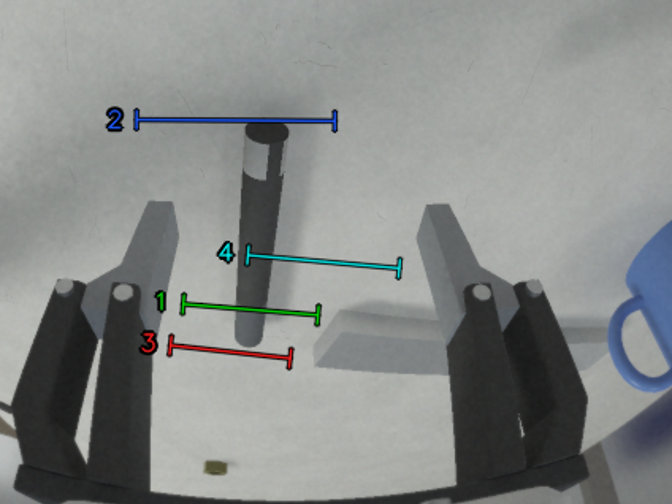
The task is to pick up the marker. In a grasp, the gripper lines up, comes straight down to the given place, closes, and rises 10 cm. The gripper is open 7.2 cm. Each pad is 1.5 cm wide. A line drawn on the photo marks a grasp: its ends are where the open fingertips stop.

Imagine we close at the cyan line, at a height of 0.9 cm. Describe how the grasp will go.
A finger hits the marker on the way in.
